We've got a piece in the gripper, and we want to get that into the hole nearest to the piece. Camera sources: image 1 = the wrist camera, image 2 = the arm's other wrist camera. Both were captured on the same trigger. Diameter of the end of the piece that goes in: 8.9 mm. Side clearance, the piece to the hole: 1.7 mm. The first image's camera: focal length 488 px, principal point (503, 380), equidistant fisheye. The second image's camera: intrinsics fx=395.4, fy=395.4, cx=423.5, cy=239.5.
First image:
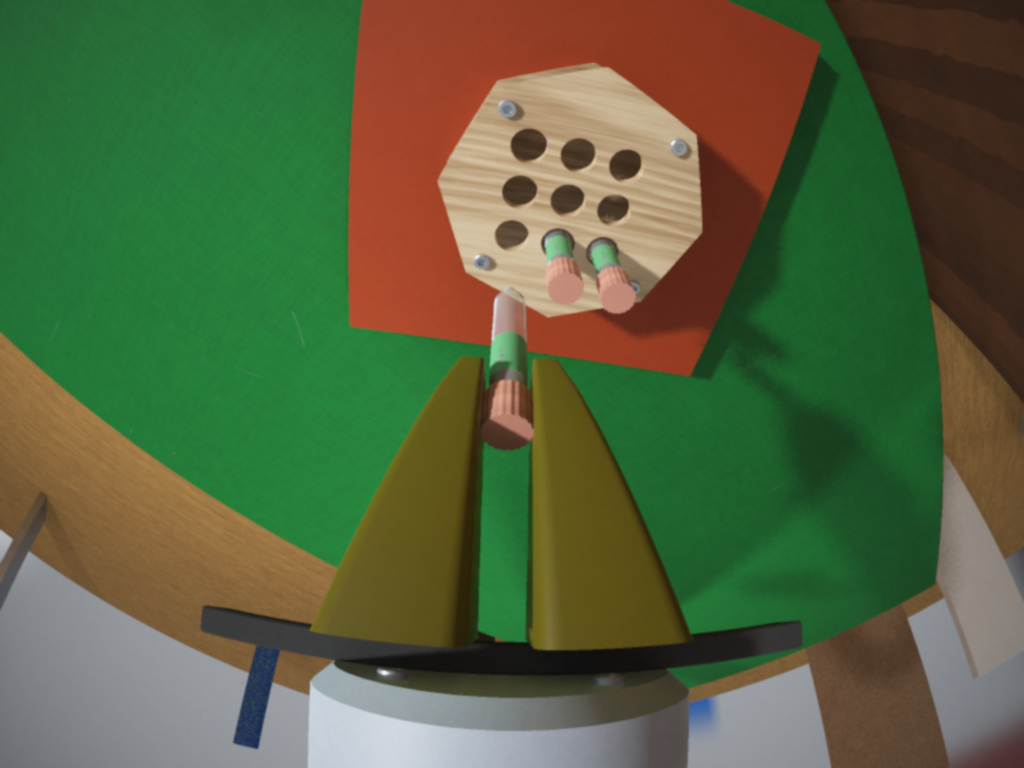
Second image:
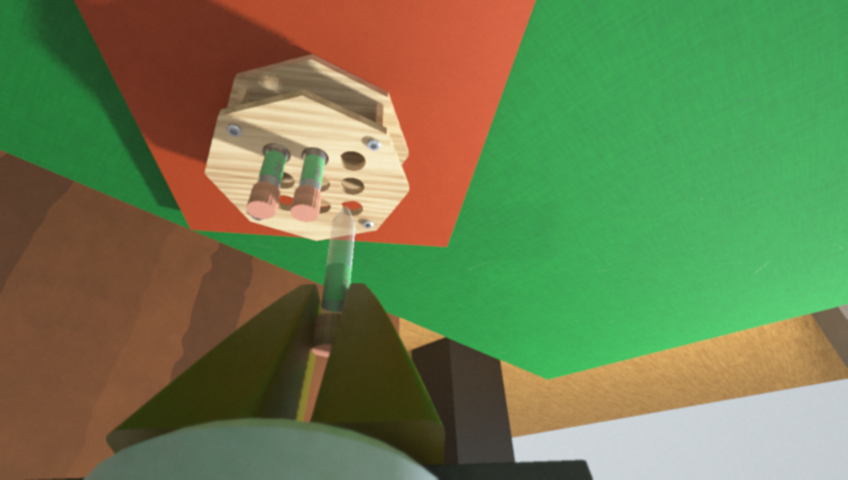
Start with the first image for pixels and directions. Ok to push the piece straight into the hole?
No. Shift the piece 4.0 mm towards the camera. Then slide it straight in.
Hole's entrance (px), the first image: (511, 236)
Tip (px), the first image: (510, 289)
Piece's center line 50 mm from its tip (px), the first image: (507, 402)
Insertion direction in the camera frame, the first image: [0.02, -0.65, 0.76]
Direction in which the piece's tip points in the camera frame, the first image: [0.02, -0.65, 0.76]
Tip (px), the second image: (345, 208)
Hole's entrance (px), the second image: (352, 161)
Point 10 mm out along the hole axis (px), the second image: (350, 176)
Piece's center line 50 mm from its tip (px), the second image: (332, 323)
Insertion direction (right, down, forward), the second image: [-0.03, -0.81, 0.59]
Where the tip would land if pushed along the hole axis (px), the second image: (351, 154)
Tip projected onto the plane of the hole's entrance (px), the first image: (511, 246)
